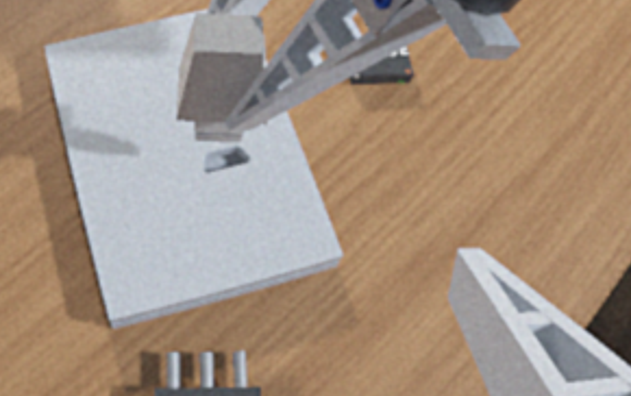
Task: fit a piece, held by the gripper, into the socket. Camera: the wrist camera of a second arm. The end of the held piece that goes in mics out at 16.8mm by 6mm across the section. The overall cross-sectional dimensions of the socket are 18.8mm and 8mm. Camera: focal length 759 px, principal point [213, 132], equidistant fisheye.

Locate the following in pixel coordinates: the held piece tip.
[218, 134]

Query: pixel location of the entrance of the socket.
[224, 158]

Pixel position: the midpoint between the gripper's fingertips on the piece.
[221, 90]

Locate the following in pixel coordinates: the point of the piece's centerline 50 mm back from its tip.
[226, 53]

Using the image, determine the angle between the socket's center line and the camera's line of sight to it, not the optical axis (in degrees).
27°

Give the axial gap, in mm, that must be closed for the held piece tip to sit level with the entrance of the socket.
29.5 mm

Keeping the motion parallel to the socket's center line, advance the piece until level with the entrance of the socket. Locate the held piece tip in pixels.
[214, 171]

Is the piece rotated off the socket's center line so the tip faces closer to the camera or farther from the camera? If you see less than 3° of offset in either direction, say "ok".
ok

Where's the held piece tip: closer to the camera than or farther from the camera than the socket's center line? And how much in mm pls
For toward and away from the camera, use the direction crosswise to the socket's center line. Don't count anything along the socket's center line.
closer, 6.0 mm

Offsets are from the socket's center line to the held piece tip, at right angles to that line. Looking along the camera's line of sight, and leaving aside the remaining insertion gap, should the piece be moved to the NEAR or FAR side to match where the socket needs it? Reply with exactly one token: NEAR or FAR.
FAR

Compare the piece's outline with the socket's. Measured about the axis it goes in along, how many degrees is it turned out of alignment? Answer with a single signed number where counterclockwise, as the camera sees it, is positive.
-18 degrees

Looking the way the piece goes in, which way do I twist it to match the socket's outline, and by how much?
Counterclockwise, 18°

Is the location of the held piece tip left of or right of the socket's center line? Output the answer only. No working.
left

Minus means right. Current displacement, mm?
3.2 mm
